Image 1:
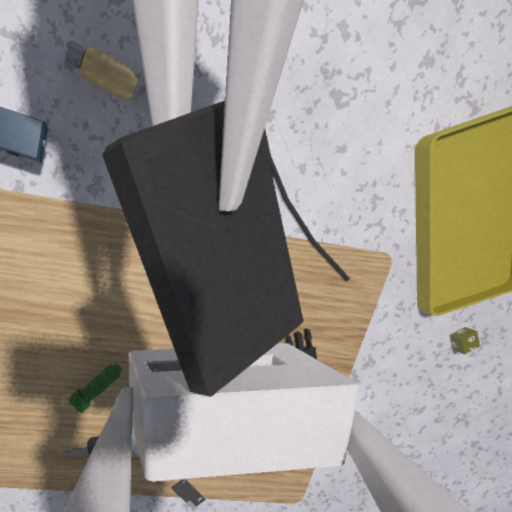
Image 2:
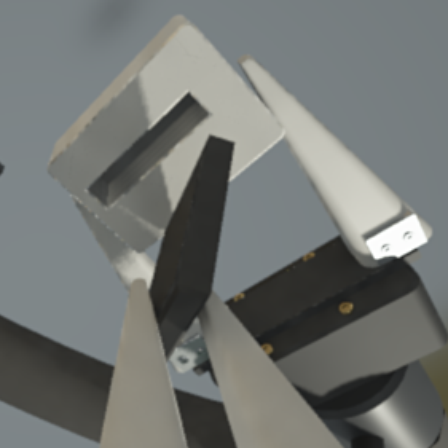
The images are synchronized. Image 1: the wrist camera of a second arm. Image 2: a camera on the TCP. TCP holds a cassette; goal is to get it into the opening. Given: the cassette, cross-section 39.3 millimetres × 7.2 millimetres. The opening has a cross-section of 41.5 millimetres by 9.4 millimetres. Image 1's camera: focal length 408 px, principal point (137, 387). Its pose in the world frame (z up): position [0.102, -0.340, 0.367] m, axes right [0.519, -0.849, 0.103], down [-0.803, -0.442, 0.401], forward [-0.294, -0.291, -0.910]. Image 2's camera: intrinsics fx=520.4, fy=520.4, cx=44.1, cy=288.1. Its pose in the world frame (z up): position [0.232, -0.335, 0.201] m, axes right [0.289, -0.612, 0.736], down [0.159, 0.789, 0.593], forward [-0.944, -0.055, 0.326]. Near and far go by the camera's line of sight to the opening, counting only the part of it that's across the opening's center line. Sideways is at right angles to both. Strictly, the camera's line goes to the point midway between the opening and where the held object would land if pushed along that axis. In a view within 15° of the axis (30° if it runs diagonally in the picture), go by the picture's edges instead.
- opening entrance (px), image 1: (215, 363)
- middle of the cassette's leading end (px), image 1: (250, 358)
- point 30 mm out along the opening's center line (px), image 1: (220, 262)
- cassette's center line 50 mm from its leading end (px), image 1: (193, 159)
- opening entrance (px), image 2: (145, 154)
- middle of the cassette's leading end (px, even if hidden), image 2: (196, 190)
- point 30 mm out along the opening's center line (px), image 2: (150, 190)
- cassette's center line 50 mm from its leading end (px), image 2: (168, 316)
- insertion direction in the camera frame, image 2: [0.12, -0.53, 0.84]
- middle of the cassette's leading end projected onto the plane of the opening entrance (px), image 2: (193, 182)
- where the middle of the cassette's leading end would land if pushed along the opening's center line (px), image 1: (248, 381)
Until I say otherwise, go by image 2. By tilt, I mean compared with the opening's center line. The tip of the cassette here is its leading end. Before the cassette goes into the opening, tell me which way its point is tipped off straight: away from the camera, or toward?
Toward
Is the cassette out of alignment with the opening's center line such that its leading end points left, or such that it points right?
right
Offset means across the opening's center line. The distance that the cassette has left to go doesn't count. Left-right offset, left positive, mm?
-12 mm
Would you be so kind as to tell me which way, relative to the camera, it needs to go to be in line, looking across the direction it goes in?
Toward the camera
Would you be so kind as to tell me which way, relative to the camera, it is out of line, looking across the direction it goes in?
Away from the camera
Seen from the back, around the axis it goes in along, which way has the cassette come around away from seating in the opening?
Counterclockwise
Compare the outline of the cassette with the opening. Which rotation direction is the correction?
Clockwise
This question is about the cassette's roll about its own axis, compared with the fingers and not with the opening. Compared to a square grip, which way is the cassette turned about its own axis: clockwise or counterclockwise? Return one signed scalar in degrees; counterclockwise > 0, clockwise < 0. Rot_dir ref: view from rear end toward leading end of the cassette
-8
